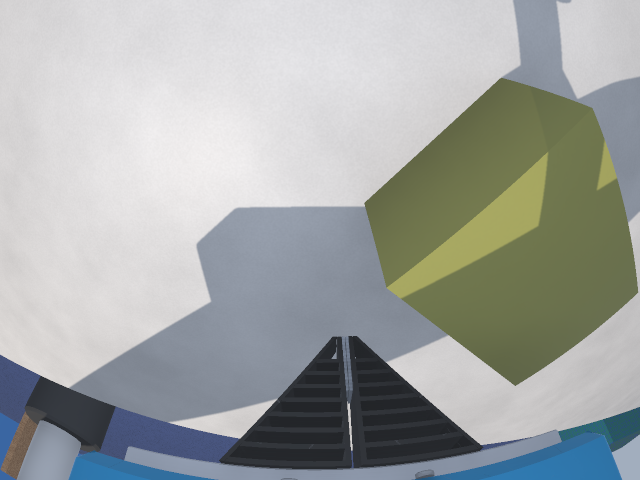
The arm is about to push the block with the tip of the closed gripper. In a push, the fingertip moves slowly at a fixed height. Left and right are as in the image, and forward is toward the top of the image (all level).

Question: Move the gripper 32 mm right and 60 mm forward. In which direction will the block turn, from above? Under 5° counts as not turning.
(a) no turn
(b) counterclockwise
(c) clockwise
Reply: c

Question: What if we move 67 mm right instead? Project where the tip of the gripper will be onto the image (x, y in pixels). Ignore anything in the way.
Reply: (500, 332)
